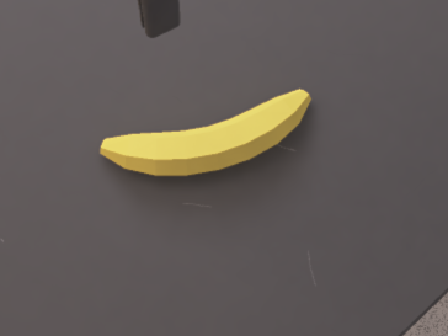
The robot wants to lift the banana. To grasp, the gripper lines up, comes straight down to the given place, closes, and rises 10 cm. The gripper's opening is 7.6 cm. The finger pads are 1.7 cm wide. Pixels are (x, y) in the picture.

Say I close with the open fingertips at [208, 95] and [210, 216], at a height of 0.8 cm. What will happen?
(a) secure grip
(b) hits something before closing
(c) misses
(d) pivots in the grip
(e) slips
a
